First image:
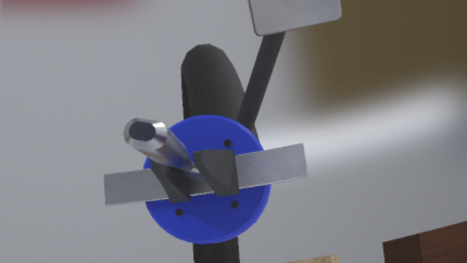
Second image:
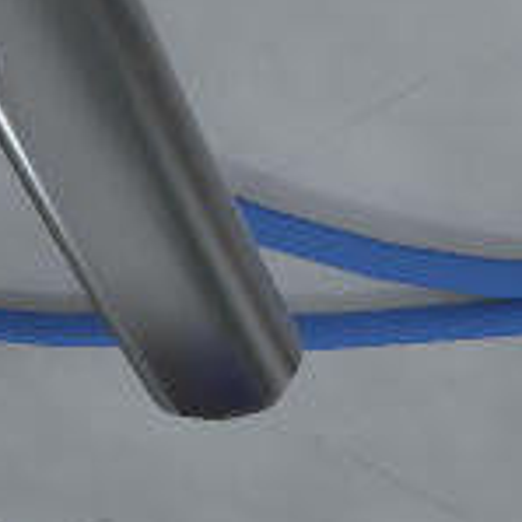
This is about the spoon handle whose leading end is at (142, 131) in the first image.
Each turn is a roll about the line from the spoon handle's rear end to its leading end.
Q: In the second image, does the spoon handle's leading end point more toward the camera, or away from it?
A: away
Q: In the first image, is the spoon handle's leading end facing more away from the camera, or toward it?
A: toward
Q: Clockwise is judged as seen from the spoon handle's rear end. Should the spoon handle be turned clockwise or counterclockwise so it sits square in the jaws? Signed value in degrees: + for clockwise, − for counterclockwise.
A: 17.3
